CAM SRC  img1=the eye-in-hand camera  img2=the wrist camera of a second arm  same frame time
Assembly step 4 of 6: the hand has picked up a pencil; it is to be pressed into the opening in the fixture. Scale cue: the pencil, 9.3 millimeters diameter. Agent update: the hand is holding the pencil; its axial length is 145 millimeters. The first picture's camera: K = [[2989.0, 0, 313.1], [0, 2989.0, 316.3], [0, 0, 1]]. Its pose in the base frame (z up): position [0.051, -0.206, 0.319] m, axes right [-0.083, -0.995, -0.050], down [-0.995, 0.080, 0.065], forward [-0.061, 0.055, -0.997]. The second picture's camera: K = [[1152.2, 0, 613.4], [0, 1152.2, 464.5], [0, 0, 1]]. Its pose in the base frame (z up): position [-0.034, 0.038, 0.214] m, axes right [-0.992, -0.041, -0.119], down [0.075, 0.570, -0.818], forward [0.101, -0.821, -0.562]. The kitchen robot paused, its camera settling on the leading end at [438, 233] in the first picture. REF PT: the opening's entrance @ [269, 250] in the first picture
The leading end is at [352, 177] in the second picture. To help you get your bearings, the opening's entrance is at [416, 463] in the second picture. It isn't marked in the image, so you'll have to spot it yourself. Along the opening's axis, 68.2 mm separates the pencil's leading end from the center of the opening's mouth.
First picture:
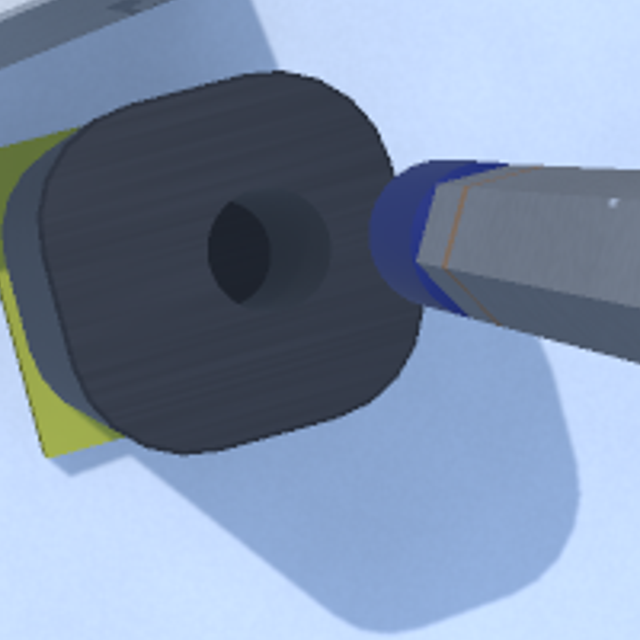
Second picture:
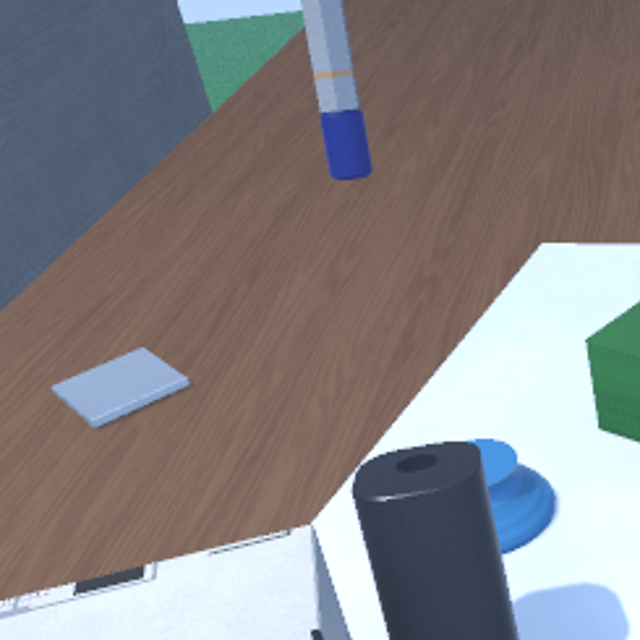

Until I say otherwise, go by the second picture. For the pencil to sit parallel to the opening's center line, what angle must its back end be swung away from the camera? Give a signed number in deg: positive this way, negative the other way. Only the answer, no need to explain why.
0
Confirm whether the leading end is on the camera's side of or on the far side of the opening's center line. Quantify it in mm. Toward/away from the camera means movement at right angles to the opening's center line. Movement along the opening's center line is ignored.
1 mm to the far side
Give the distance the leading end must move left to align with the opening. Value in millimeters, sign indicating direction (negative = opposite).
0
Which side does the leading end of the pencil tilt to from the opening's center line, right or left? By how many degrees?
3° left
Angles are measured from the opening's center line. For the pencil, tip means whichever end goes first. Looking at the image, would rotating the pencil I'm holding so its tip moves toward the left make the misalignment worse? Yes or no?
Yes
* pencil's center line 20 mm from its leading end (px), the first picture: [514, 244]
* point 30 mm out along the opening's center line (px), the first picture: [323, 245]
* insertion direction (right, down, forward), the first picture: [-0.15, -0.01, 0.99]
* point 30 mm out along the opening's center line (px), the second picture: [389, 344]
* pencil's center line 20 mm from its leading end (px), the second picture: [336, 82]
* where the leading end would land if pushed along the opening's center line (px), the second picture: [417, 461]
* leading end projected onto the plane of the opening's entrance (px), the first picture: [284, 246]
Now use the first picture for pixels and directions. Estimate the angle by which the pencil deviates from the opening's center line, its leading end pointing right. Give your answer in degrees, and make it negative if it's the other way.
-1
